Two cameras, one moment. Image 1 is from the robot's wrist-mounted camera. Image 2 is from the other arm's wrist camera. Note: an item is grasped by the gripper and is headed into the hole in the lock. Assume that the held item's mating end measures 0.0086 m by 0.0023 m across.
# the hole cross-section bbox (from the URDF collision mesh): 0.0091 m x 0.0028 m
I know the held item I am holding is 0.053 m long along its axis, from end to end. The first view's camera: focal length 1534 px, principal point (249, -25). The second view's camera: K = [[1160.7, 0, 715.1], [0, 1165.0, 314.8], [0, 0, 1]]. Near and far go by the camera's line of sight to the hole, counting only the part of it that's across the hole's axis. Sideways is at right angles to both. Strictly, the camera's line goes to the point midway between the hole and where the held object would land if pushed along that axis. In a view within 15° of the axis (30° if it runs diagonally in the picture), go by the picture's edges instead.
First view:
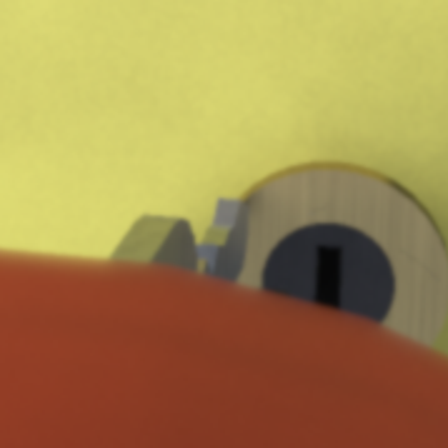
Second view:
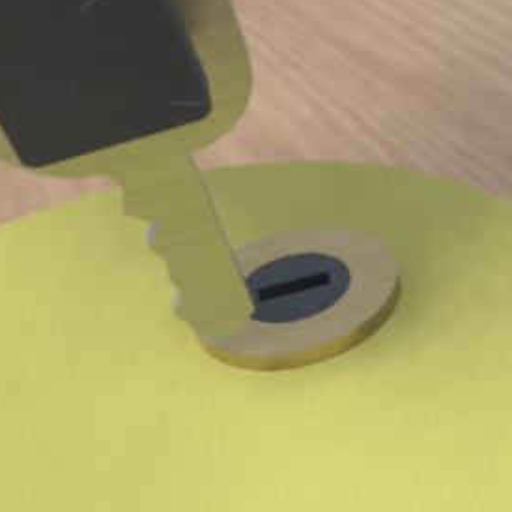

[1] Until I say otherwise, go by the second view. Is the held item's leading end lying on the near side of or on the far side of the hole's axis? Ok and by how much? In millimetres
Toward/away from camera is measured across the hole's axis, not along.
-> Near side, 9 mm
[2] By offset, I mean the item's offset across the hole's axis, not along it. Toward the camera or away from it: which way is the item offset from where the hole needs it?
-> Toward
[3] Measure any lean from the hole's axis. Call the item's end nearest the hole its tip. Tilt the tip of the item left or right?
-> Left
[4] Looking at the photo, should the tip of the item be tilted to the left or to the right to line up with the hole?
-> To the left.
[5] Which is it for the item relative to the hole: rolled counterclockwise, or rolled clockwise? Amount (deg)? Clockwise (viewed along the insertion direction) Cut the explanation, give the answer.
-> Counterclockwise, 1°
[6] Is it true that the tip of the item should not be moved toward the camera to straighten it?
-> No
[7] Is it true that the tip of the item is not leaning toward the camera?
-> Yes
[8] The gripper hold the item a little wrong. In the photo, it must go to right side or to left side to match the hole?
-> Right side
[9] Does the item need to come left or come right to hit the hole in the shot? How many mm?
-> Right, 9 mm
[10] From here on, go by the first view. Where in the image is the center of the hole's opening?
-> (328, 285)
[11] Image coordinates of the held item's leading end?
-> (238, 217)
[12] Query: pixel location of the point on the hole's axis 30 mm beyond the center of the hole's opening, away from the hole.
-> (321, 428)
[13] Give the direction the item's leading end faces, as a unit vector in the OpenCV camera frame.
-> [0.19, -0.20, 0.96]
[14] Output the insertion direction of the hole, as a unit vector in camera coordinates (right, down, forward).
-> [0.07, -0.23, 0.97]
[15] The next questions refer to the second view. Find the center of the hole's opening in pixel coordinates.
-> (293, 286)
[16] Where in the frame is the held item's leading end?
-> (224, 330)
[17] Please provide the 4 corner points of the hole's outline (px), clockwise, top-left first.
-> (256, 289), (327, 271), (331, 283), (259, 302)
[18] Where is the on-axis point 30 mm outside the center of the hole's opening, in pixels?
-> (224, 81)
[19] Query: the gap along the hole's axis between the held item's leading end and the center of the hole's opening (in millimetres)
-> 3 mm
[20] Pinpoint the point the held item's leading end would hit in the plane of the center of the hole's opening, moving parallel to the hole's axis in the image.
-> (232, 350)
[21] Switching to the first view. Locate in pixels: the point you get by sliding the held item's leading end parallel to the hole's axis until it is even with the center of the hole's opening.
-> (241, 206)
